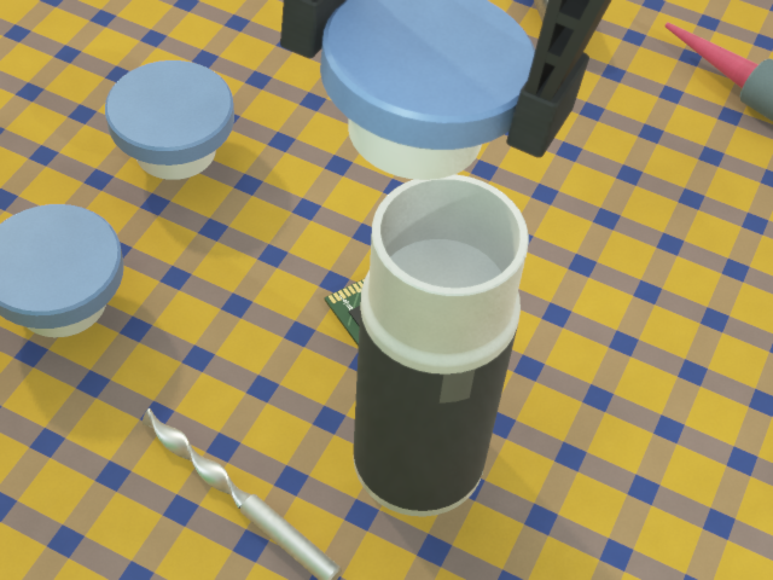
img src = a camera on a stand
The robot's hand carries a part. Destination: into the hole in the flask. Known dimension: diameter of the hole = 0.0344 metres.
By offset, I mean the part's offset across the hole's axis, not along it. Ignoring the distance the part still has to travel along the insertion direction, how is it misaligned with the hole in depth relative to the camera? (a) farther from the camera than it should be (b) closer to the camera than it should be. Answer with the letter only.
a
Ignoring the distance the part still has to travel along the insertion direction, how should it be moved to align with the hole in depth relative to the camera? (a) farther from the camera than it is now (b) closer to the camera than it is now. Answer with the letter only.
b
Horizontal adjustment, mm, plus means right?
11.1 mm
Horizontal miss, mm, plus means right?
-11.1 mm
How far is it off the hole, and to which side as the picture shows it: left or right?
11.1 mm to the left
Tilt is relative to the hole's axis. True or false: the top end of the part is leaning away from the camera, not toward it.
True
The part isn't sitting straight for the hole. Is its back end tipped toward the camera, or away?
Away
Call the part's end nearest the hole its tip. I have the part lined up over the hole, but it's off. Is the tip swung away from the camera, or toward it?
Toward the camera.
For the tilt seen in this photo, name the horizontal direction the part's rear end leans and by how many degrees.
Right, 4°
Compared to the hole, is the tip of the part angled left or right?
Left.
